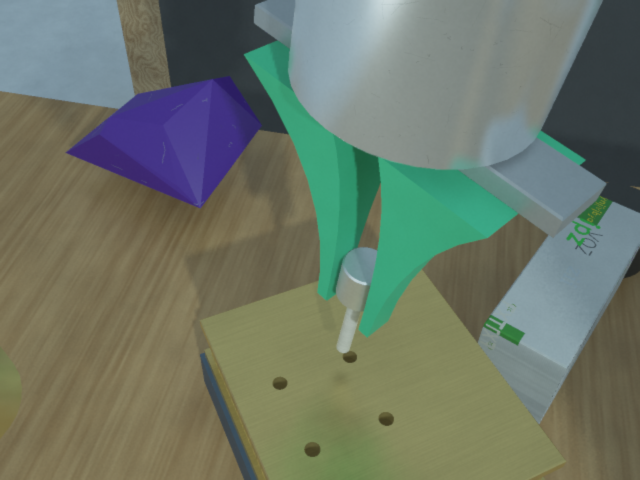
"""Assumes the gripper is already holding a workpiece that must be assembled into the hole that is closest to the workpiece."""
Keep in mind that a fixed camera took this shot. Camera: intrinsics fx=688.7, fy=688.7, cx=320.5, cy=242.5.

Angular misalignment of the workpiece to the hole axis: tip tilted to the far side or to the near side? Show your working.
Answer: If it were straight, the workpiece would be seen about 36° from end-on
It's seen about 34° from end-on
Its tail end leans 36 - 34 = 2° to the near side, so its tip points to the far side
So: far side
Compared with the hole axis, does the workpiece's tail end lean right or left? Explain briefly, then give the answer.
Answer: Tip at x=343, y=347
30 mm back along its center line: x=357, y=297
If it were straight, that would be at x=348, y=293
The difference has a component of 9.9 px right
At about 3.07 px/mm, that's 9.9 / 3.07 = 3.2 mm
Its tail end leans asin(3.2 / 30) = 6° that way, so its tip points left
So: right
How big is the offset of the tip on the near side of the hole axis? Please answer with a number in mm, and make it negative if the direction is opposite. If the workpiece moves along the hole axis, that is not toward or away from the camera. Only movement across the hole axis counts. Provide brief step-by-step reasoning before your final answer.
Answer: Tip at x=343, y=347, hole at x=349, y=356
Gap along the axis ≈ 10.3 mm
Pushed straight in, it lands at x=341, y=363
Its miss has a component of 7.5 px to the near side
Scale that way ≈ 2.25 px/mm
Offset = 7.5 / 2.25 = 3.3 mm
So: 3.3
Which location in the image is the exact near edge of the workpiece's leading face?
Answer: x=342, y=352
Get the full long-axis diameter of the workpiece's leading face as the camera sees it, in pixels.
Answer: 14 px
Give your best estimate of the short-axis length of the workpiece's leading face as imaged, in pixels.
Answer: 11 px
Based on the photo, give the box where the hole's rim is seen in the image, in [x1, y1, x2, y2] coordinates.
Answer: [342, 350, 357, 363]
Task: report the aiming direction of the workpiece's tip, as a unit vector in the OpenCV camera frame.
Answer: [-0.13, 0.65, 0.74]
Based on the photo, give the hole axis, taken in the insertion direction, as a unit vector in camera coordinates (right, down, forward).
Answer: [-0.03, 0.70, 0.72]
